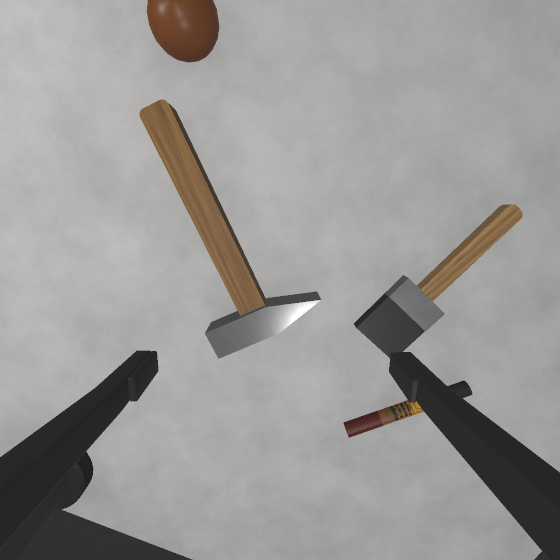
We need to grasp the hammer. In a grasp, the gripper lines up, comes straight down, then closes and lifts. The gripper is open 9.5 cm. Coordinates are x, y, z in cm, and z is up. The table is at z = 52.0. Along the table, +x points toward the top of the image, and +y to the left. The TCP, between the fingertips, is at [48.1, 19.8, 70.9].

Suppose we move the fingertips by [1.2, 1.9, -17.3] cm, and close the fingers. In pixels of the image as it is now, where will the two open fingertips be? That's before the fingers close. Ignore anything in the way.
[204, 260] and [305, 261]

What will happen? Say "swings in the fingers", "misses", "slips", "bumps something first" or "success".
swings in the fingers

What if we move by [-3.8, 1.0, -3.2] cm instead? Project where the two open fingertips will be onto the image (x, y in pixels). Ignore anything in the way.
[168, 396] and [344, 396]

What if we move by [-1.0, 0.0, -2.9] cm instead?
[181, 350] and [367, 351]
